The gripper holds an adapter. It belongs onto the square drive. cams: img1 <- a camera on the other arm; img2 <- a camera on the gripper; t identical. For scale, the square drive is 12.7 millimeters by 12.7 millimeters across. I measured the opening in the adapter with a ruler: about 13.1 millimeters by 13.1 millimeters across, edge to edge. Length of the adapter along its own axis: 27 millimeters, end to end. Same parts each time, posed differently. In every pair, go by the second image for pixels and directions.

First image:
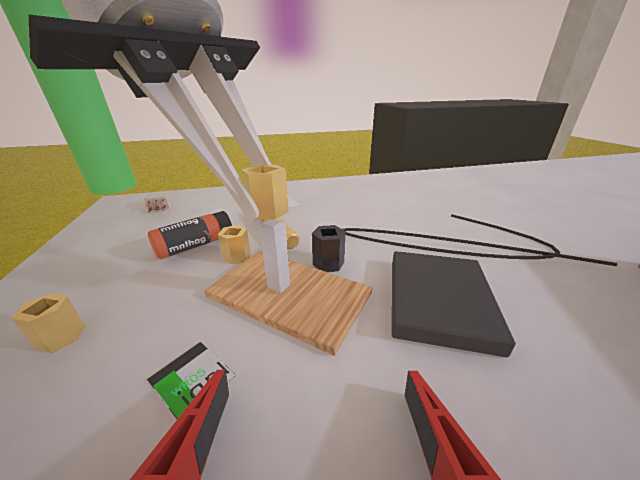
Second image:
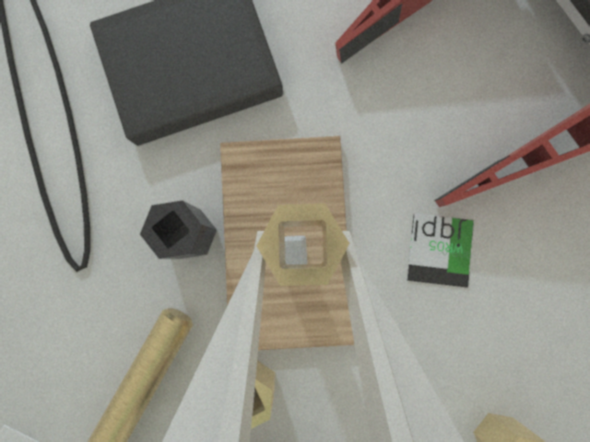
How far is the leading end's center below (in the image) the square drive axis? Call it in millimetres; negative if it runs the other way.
-3
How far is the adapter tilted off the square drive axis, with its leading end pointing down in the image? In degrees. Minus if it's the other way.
-2
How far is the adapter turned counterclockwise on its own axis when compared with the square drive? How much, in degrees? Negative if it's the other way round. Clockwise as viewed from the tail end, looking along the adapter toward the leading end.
-2

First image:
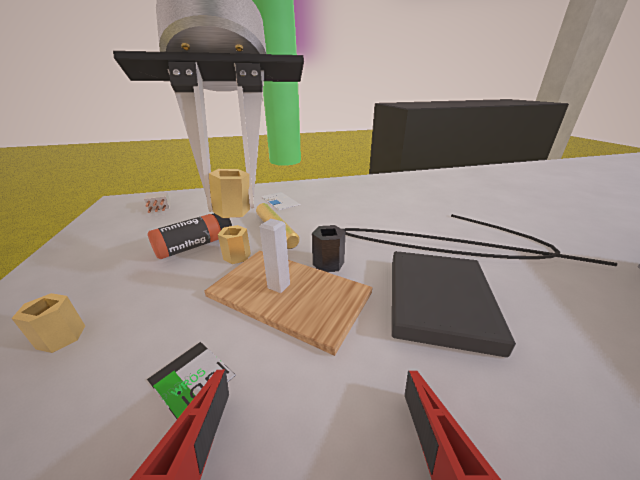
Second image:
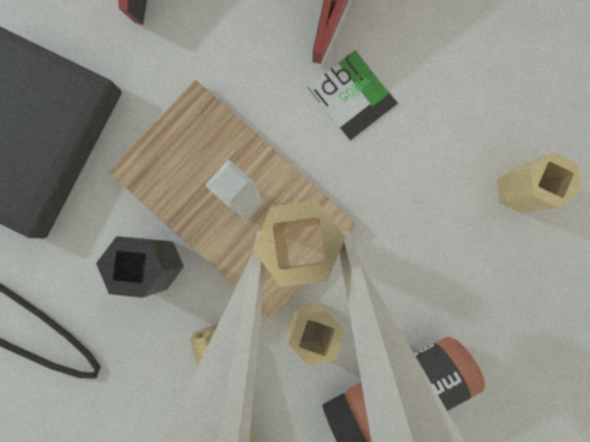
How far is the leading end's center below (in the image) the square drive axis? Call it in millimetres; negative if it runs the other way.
22
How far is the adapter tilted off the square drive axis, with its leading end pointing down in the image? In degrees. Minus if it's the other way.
0

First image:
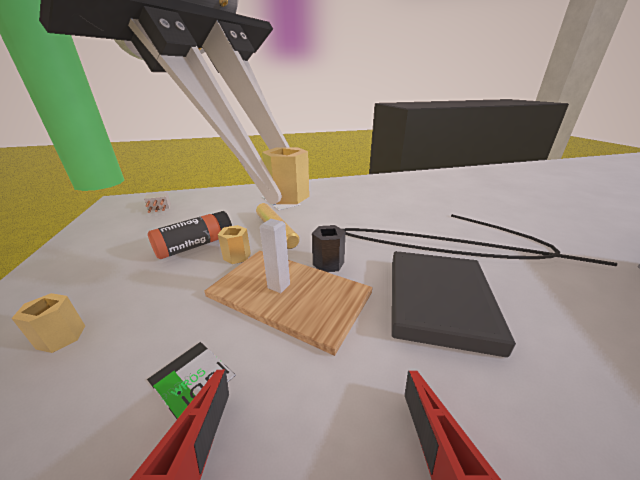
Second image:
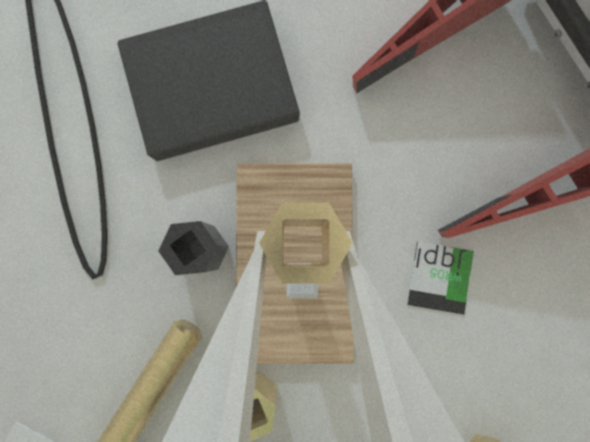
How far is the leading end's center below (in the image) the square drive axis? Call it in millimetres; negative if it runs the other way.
-14
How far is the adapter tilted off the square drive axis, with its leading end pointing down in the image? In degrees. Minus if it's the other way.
0
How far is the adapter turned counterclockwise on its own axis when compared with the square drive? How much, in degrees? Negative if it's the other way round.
0

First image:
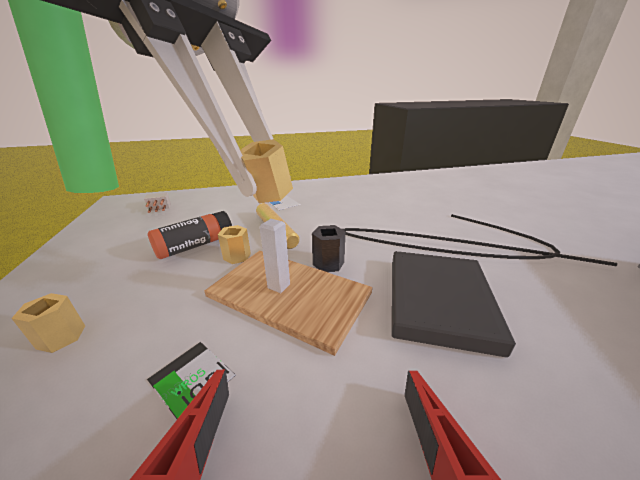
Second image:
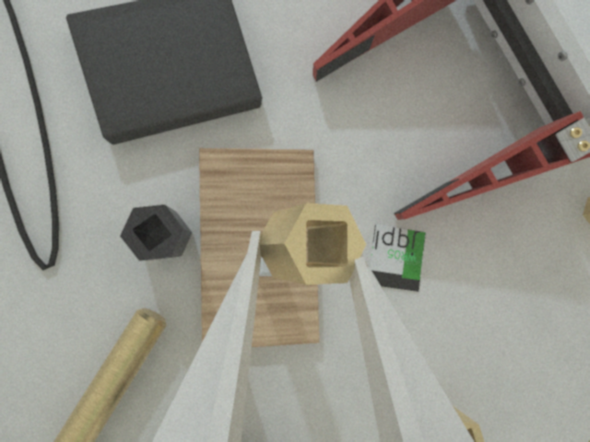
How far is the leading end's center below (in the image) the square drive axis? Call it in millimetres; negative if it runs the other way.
-6
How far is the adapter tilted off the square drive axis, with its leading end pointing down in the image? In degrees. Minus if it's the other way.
0
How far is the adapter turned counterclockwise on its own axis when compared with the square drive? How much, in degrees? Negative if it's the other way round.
-2

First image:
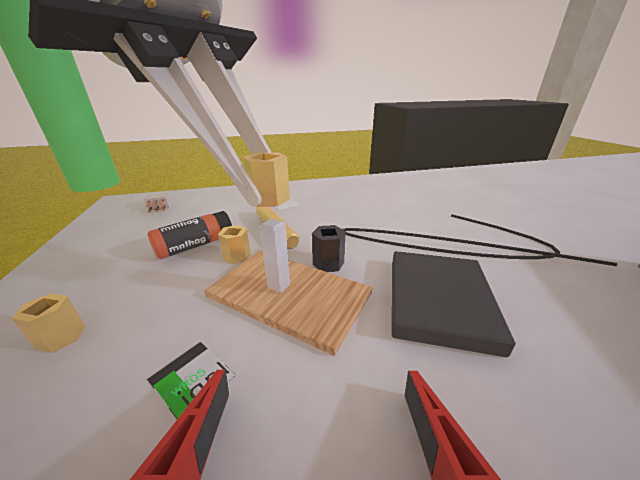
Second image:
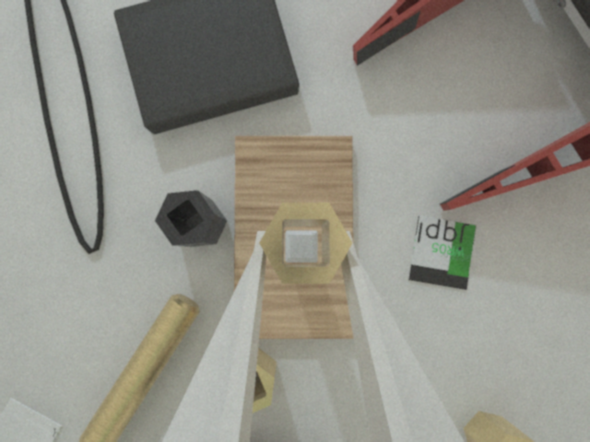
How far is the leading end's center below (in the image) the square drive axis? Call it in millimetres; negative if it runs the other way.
0
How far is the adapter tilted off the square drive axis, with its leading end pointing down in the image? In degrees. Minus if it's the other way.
0
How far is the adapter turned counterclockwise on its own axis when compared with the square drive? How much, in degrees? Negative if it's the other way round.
0
